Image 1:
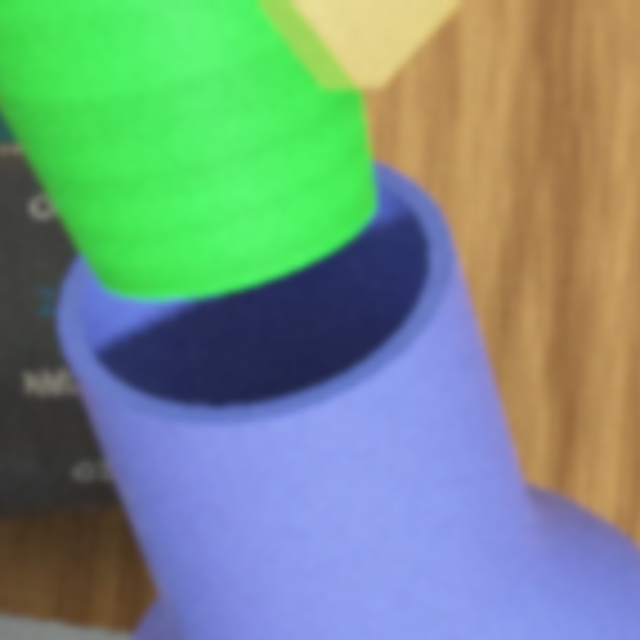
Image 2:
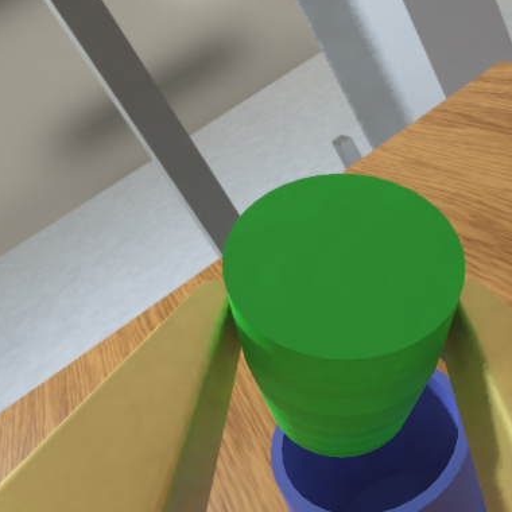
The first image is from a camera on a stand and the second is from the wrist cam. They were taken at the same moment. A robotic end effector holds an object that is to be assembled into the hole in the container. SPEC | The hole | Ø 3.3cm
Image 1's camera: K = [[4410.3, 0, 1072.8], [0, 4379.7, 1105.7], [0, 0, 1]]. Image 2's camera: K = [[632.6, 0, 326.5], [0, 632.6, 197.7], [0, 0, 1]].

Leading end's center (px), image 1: [236, 236]
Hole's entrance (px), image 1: [255, 283]
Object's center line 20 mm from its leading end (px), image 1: [166, 28]
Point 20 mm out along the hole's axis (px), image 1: [198, 117]
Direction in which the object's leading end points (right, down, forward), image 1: [0.21, 0.82, 0.54]
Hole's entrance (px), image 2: [367, 430]
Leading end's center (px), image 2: [339, 385]
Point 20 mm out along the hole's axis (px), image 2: [340, 351]
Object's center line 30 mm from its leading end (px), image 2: [342, 281]
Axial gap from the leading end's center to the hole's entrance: 9 mm
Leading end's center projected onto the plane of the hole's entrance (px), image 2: [352, 419]
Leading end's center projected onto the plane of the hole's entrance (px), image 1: [262, 312]
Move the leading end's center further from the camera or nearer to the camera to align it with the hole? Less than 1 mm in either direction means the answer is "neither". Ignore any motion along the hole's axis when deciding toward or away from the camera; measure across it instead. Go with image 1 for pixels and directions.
Further
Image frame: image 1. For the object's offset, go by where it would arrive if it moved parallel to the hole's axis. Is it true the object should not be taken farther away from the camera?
No
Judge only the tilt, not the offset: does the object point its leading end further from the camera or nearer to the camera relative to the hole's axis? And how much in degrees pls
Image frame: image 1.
Nearer, 20°
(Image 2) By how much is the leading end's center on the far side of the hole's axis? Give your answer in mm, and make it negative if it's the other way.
4
